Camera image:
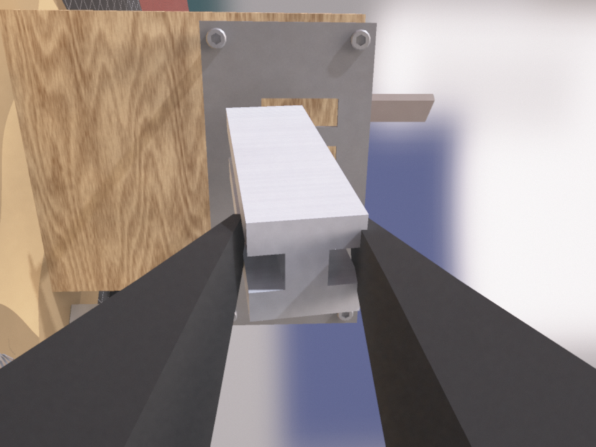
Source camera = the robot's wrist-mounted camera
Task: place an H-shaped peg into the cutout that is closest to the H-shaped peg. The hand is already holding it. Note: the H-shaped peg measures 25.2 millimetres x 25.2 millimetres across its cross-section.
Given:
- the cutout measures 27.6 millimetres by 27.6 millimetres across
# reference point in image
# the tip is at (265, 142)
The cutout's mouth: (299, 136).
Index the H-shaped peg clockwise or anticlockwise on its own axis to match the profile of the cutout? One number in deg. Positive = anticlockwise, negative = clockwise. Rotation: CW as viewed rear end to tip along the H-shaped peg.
-0.6
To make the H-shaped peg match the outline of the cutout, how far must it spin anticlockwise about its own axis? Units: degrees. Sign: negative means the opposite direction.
-0.6
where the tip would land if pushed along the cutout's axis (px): (265, 135)
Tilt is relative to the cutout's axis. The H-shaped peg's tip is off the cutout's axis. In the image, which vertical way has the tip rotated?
Up
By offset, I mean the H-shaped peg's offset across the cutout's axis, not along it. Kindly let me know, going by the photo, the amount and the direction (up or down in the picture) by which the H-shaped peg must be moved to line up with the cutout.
Down, 0.8 mm
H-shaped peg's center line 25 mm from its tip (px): (274, 172)
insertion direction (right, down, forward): [-0.06, -0.39, 0.92]
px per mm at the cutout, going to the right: 2.7
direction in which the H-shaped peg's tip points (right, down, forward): [-0.17, -0.49, 0.86]
